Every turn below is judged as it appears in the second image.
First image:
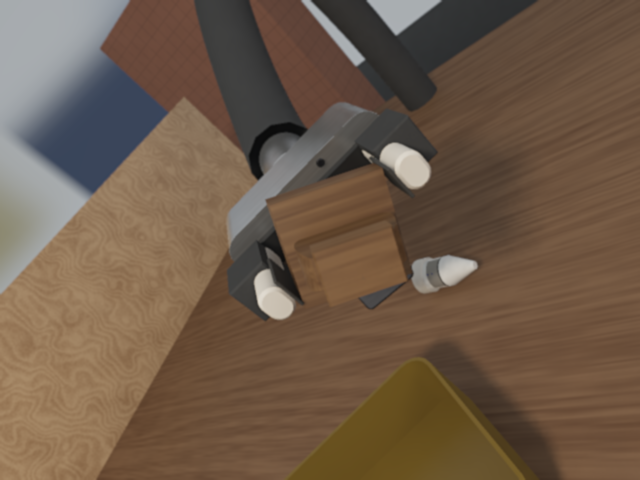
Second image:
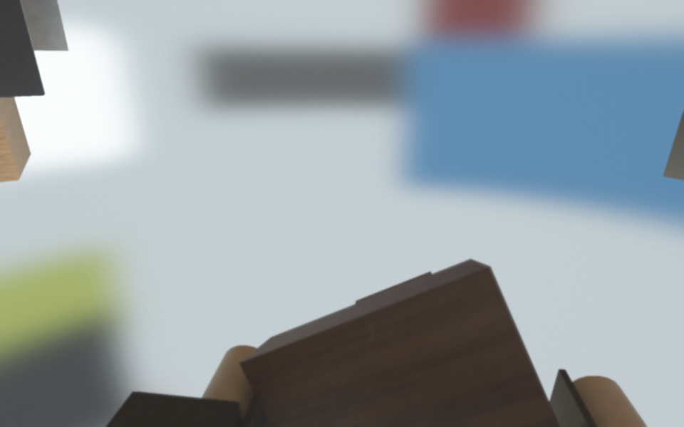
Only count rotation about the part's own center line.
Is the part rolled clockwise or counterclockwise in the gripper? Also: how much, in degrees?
27° counterclockwise

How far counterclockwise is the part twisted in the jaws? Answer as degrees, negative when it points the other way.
27
